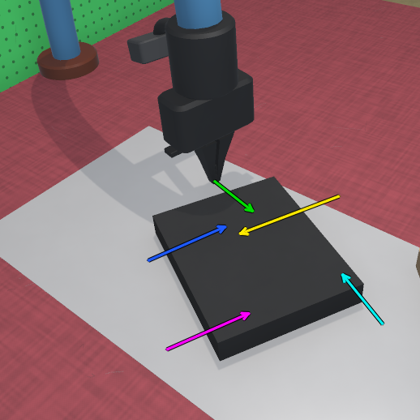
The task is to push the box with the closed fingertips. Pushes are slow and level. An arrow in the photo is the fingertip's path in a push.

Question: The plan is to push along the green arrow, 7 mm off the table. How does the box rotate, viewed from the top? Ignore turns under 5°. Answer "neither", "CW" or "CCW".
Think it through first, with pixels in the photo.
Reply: The push goes from (214, 181) to (252, 211).
In the photo, it goes mostly right.
The center of mass is at (250, 256).
The push's line passes above the center of mass.
Pushing right, above the center of mass, turns it clockwise.
Answer: CW
